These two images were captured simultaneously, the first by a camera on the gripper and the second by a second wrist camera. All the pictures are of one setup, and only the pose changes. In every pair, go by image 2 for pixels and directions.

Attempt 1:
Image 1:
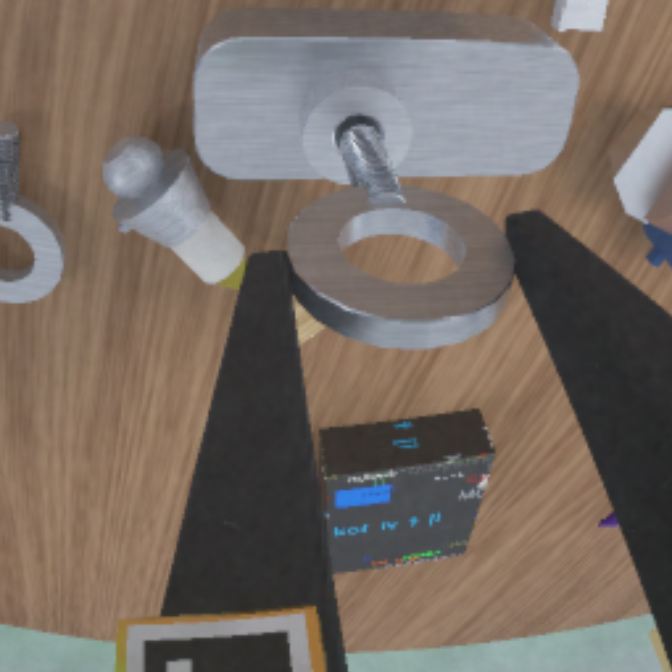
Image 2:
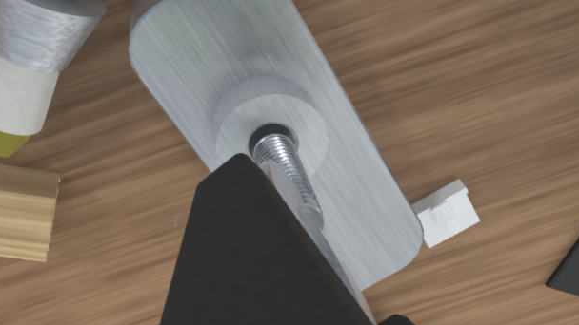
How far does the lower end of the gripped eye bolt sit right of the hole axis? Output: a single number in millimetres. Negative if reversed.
0.0
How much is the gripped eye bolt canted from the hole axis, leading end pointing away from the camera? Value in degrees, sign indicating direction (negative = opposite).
0.0

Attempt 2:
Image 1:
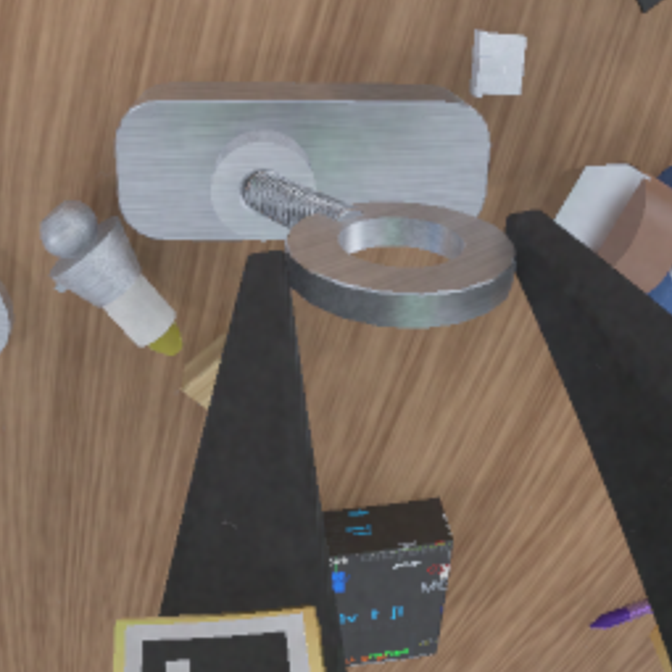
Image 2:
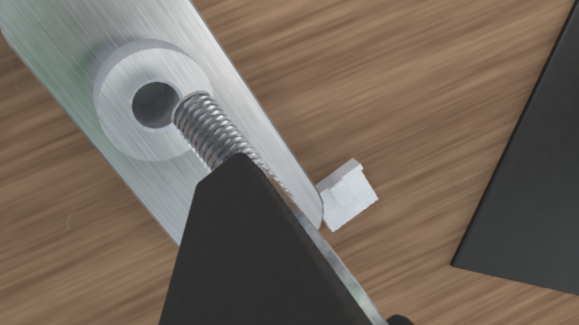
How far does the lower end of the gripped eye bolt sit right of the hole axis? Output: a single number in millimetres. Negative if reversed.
4.7
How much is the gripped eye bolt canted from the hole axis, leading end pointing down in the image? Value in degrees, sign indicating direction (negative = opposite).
-26.9

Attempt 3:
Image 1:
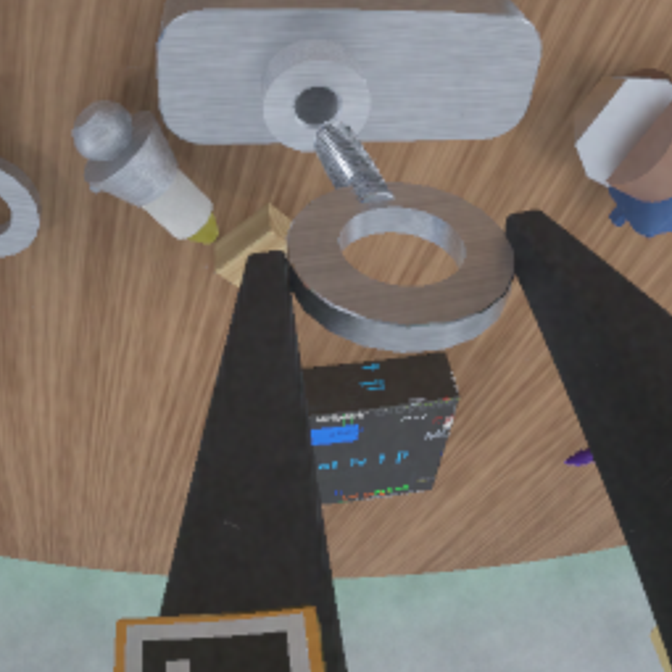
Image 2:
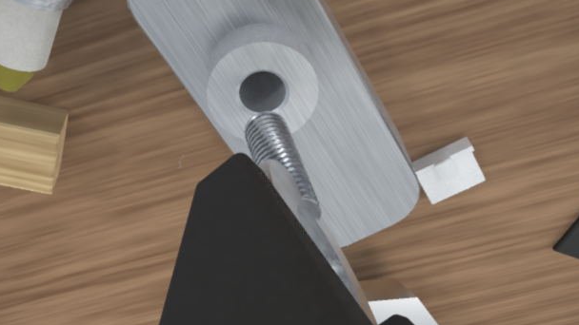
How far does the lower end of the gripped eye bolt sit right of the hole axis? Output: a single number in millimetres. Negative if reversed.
-0.3
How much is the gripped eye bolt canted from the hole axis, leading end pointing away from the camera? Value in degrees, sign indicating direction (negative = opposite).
-5.0

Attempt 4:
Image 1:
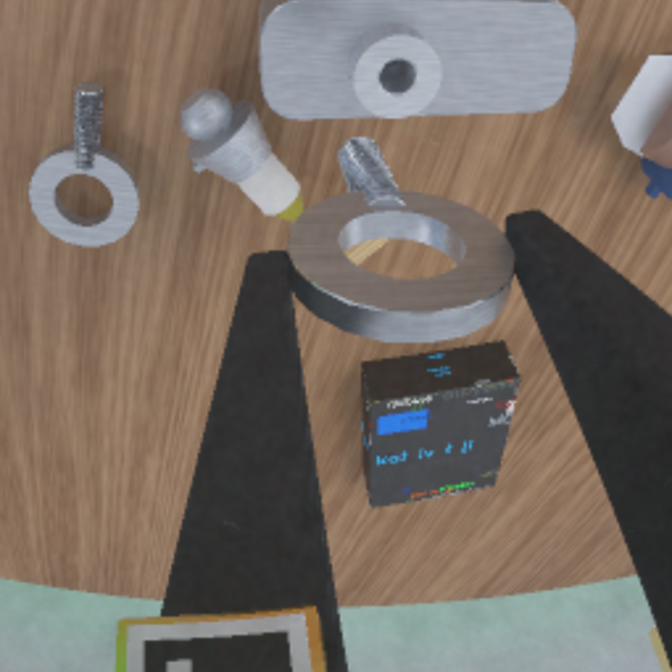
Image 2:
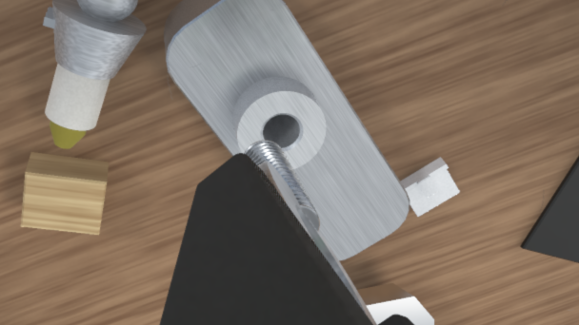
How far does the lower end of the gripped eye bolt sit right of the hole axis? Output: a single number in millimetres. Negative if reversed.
-6.9
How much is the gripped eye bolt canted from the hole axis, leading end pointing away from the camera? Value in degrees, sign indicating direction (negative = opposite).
0.7

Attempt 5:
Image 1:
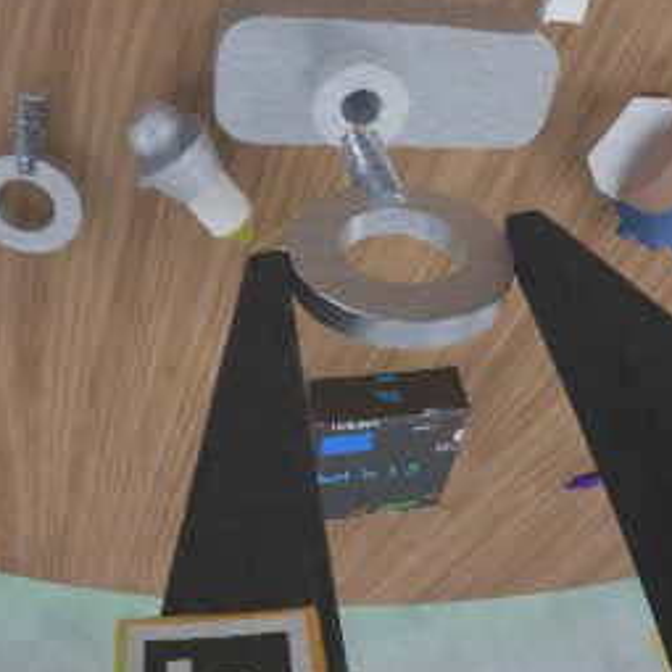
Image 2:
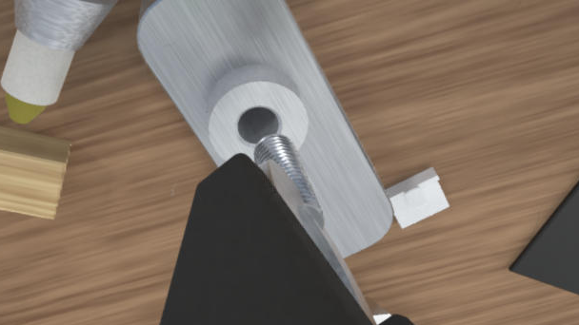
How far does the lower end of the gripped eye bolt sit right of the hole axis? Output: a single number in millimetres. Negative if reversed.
2.3
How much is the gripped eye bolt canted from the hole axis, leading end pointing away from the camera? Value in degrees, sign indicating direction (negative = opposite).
1.2
